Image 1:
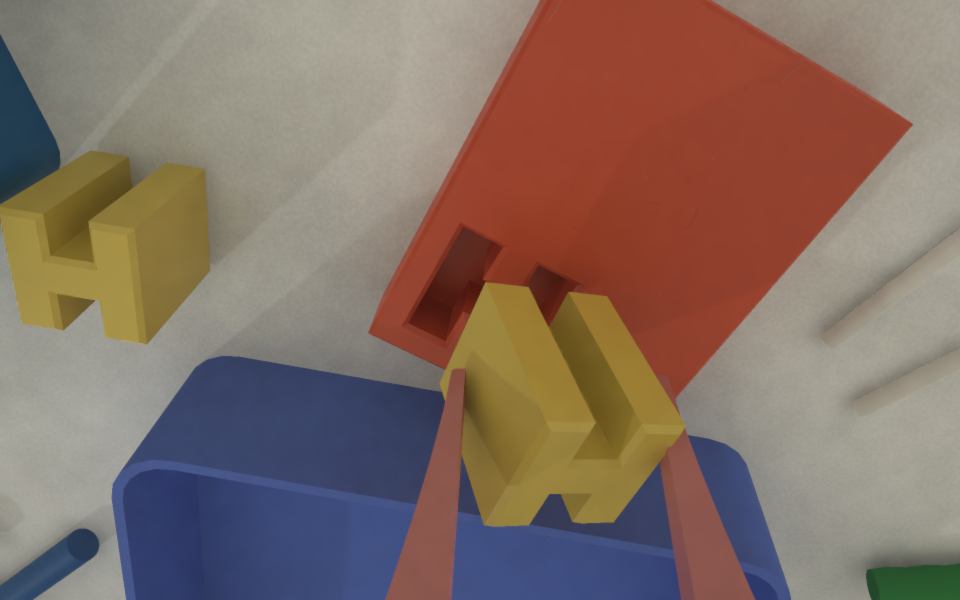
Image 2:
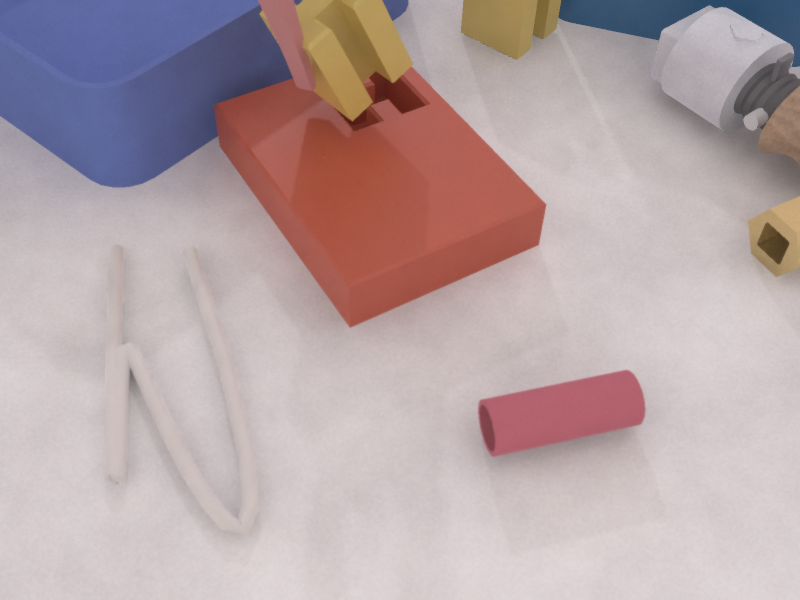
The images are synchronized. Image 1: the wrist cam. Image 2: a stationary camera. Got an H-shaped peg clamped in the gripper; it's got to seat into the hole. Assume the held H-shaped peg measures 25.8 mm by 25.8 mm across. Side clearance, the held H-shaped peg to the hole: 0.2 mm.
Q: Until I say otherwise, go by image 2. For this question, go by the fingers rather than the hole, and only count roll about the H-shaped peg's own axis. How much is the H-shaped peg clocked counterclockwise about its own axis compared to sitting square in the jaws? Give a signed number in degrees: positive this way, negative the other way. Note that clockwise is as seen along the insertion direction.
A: -21
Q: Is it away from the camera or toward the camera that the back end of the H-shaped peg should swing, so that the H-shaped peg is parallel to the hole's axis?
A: away
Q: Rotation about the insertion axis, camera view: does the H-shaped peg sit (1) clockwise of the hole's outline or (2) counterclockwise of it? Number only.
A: 2
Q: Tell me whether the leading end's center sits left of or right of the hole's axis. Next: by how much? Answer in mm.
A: left, 3.7 mm
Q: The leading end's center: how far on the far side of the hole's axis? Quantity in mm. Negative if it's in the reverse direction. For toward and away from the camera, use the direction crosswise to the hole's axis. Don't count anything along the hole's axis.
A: -5.5
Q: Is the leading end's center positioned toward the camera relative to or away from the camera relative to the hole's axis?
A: toward
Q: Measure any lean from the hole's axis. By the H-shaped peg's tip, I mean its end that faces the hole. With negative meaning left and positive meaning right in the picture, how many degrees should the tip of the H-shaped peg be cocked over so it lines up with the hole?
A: -21°
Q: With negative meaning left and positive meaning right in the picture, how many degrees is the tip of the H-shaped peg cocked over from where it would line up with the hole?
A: 21°
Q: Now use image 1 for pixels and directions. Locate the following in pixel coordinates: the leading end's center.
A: [520, 336]
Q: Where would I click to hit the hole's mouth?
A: [490, 306]
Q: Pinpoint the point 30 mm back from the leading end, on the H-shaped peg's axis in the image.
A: [577, 462]
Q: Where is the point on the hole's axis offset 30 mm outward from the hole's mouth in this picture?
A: [478, 395]
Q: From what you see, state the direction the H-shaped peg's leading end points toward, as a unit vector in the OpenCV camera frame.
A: [-0.26, -0.64, 0.72]
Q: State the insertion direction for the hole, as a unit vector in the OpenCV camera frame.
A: [0.10, -0.49, 0.87]
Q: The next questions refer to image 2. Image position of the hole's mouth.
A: [370, 93]
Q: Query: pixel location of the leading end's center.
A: [359, 76]
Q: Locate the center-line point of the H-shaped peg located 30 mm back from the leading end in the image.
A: [320, 8]
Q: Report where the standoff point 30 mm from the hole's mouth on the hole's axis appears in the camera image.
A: [370, 12]
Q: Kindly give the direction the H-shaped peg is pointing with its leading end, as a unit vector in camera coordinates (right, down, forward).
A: [0.33, 0.46, 0.82]
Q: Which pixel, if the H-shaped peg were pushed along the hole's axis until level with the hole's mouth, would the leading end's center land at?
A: [359, 104]
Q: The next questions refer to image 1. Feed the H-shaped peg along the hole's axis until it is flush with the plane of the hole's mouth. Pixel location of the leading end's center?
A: [522, 308]
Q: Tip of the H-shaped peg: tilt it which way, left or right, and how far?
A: 21° to the right
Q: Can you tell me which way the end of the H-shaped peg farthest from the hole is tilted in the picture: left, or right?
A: Right
